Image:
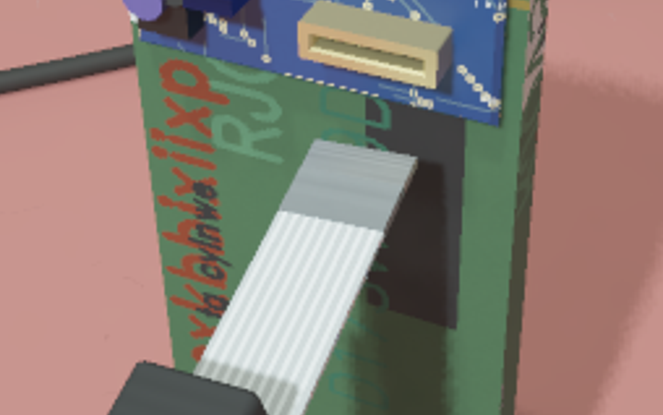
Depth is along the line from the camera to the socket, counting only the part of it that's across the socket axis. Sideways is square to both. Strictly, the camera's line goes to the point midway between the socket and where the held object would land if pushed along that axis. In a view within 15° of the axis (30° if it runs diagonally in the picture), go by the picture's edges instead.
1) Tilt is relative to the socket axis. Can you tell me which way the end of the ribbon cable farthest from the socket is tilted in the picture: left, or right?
Right

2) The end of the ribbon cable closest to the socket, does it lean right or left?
It leans left.

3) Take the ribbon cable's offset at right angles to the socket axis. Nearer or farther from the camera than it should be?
farther

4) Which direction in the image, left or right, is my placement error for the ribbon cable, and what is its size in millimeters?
Right, 6 mm

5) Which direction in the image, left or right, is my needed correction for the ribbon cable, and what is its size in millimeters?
Left, 6 mm

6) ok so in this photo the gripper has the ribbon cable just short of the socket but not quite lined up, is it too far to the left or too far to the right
too far to the right

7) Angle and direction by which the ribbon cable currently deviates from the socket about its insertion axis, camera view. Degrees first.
6.4° counterclockwise

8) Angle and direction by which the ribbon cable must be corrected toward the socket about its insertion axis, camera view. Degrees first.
6.4° clockwise

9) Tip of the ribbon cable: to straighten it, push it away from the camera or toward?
Away
